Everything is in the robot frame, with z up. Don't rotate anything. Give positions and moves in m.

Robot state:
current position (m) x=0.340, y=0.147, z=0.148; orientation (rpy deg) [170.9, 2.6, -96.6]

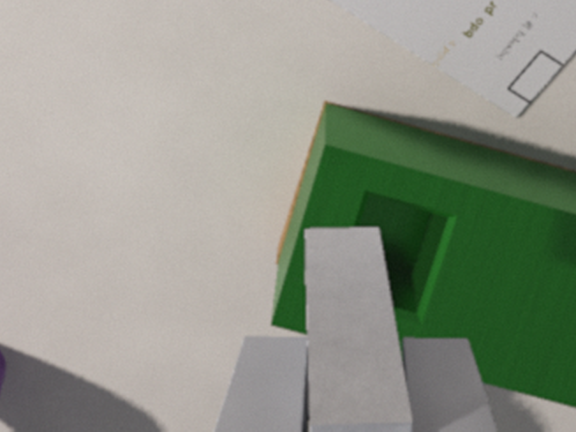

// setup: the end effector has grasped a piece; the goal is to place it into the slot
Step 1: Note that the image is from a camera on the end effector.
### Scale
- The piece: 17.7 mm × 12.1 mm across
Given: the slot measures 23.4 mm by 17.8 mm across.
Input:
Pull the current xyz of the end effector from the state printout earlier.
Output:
x=0.340, y=0.147, z=0.148
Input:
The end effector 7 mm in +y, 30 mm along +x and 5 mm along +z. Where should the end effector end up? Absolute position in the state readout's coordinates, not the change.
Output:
x=0.370, y=0.154, z=0.153
